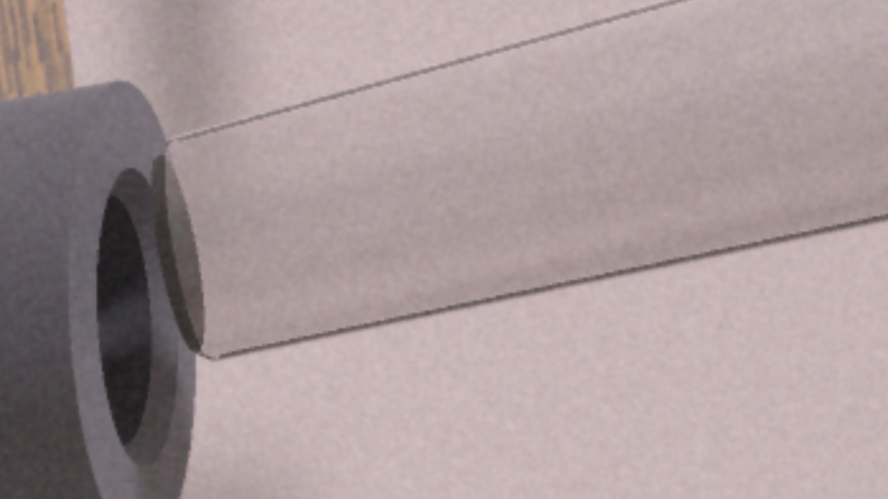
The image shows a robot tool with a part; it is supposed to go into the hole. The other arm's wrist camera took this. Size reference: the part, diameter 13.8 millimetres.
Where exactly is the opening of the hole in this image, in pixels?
(140, 320)
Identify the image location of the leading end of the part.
(179, 254)
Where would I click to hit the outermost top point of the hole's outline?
(133, 192)
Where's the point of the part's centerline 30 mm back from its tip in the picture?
(748, 115)
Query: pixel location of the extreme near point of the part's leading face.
(158, 253)
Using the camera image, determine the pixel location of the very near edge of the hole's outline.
(105, 326)
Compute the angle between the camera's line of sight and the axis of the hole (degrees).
75°
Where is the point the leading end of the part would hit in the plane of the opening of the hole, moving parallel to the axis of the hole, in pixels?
(131, 259)
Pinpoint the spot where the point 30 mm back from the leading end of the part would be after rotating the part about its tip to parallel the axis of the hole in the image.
(755, 188)
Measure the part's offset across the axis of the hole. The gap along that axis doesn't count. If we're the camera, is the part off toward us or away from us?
toward us
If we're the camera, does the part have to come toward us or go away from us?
away from us
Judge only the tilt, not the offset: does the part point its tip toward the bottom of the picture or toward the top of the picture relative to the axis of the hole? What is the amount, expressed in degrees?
Down, 7°
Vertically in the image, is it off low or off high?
High
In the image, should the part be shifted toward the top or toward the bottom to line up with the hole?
Toward the bottom
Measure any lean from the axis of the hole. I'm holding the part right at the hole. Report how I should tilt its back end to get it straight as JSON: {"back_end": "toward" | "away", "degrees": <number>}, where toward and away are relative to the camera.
{"back_end": "toward", "degrees": 3}
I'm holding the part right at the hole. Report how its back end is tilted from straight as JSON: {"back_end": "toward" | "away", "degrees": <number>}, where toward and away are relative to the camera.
{"back_end": "away", "degrees": 3}
